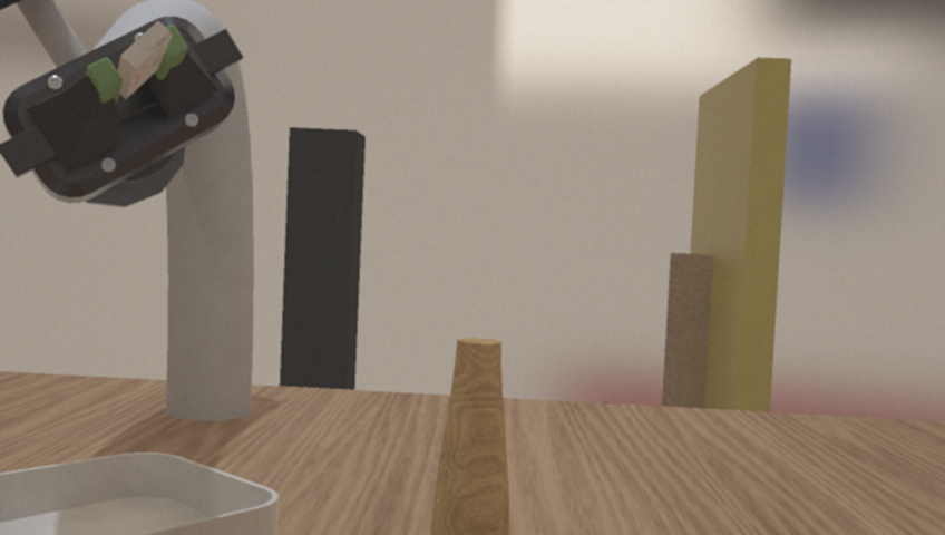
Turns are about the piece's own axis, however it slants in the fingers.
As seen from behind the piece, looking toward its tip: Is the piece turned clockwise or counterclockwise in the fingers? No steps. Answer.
Clockwise

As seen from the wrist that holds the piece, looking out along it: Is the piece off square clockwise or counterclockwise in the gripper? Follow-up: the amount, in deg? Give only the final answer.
Clockwise, 15°

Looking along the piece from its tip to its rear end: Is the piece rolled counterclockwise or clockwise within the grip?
Counterclockwise

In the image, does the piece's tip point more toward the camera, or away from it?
Toward
